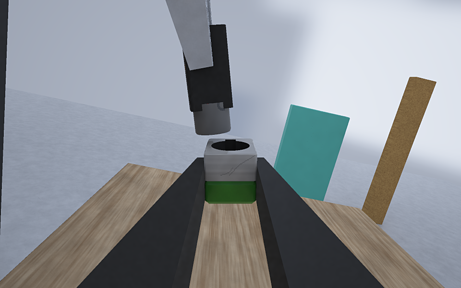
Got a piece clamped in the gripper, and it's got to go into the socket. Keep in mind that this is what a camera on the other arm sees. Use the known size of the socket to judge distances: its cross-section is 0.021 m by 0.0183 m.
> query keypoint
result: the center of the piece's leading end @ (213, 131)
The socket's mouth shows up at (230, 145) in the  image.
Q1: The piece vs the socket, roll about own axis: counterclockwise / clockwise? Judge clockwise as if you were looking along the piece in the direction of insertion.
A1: counterclockwise
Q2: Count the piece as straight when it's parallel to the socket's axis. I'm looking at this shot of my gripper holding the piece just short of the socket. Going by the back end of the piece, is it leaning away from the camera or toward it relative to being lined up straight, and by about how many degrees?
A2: Away from the camera, 2°
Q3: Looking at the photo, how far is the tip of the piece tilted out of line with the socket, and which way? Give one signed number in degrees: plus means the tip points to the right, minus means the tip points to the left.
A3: 5°
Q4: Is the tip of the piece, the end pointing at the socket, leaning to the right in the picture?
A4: Yes
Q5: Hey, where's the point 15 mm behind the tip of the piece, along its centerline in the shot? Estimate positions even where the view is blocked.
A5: (210, 100)
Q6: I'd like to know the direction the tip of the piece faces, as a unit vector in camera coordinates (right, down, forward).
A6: [0.09, 0.97, 0.21]
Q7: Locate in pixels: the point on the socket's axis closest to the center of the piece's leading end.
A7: (230, 134)
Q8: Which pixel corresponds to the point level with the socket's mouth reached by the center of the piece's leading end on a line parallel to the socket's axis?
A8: (213, 142)
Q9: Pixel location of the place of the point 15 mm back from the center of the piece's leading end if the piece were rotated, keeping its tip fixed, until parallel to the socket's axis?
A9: (212, 100)
